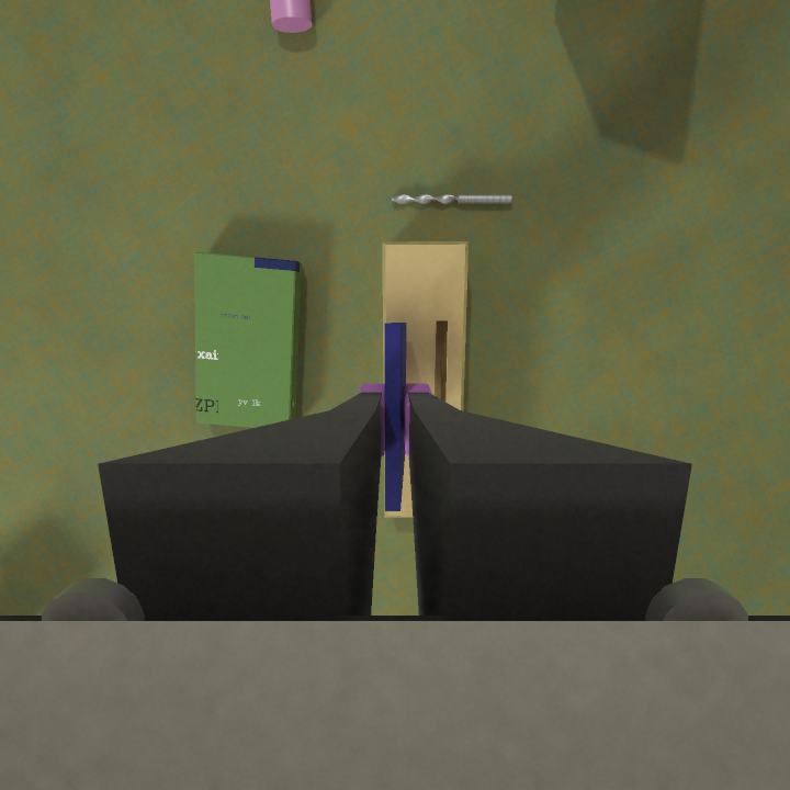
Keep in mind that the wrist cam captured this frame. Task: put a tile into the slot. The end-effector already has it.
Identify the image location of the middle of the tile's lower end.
(400, 386)

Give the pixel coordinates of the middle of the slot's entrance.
(440, 382)

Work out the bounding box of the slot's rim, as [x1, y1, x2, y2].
[434, 320, 447, 439]

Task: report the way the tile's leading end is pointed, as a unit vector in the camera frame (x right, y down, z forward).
[0.05, -0.18, 0.98]

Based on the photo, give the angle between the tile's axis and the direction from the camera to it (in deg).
9 degrees

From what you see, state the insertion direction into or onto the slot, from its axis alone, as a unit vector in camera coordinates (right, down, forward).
[0.02, -0.20, 0.98]

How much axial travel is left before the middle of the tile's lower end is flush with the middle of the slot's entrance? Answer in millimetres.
Hard to tell from nearly end-on: about 0 to 13 mm. A look from the side would help.

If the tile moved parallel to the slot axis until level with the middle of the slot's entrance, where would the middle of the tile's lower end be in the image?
(400, 382)

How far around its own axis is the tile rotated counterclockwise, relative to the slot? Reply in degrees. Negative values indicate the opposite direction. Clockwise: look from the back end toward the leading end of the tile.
0

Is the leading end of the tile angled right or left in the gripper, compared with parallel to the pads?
right

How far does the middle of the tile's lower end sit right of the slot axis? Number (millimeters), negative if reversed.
-16.9

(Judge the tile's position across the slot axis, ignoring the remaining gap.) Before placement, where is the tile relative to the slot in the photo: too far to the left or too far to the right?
It's too far to the left.

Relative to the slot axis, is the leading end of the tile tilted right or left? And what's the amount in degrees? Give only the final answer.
right, 2 degrees

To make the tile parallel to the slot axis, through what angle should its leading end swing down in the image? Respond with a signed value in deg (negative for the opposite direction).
-1
